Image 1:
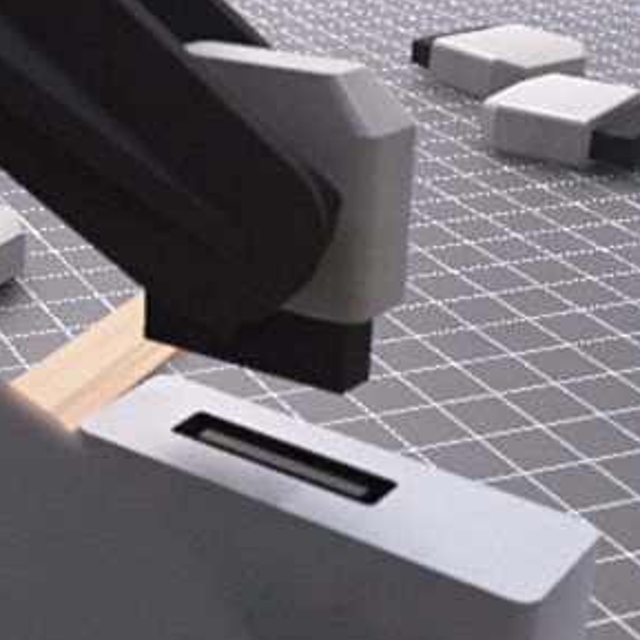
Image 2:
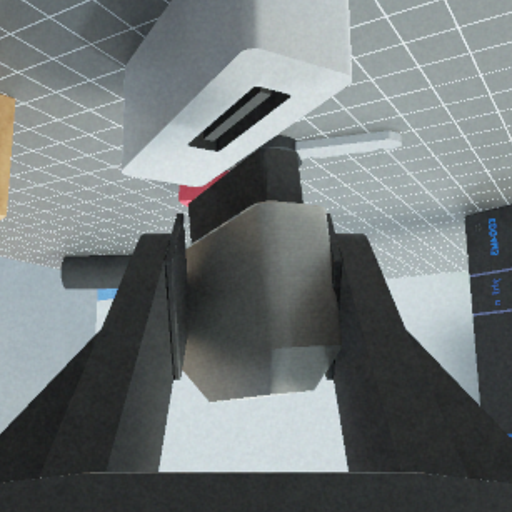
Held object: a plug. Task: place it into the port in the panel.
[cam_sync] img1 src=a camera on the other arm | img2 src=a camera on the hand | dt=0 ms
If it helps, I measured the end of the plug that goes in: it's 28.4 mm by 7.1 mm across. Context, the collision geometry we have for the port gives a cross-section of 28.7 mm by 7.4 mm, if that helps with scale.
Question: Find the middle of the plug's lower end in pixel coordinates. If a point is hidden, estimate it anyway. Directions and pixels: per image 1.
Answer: (252, 358)
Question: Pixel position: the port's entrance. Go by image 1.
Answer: (280, 456)
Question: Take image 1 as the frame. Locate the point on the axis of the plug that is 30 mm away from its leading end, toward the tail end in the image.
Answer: (263, 118)
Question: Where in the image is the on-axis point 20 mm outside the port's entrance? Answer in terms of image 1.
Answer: (290, 307)
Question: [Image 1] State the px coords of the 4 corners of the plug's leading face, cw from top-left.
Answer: (140, 338), (172, 324), (372, 379), (342, 397)
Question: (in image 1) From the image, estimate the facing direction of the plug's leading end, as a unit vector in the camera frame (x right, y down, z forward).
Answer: [0.00, 0.97, 0.25]
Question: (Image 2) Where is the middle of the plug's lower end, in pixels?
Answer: (237, 179)
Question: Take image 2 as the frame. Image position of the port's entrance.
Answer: (234, 122)
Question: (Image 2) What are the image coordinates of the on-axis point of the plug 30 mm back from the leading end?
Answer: (254, 351)
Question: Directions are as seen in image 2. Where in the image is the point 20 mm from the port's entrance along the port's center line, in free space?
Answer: (235, 226)
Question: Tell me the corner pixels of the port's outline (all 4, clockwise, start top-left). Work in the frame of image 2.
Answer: (185, 145), (255, 85), (293, 95), (218, 152)
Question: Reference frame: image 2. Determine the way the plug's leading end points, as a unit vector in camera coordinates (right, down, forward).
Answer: [-0.09, -0.97, 0.22]
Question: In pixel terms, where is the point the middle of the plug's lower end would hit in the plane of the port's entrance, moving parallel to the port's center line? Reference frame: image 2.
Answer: (237, 112)
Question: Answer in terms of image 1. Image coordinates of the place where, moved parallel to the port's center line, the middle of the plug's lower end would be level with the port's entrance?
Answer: (247, 450)
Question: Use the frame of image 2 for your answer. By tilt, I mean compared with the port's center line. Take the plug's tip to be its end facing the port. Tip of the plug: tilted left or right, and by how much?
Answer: Left by 5°
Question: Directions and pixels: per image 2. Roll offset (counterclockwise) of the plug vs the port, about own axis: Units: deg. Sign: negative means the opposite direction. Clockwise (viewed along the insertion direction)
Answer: 0
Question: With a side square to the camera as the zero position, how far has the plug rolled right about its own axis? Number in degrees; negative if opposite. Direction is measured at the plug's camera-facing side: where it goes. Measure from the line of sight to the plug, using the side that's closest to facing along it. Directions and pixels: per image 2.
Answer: 30
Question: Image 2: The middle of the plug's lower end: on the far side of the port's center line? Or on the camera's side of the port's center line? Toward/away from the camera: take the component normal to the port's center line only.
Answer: camera's side
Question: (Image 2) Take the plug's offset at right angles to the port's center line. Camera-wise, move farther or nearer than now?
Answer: Farther
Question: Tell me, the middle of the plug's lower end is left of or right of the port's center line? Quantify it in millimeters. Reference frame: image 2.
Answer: right, 0.5 mm
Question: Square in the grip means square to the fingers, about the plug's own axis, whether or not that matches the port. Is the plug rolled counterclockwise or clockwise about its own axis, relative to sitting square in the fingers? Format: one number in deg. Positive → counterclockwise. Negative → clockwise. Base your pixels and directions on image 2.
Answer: -30
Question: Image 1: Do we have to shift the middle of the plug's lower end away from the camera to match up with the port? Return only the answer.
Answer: no
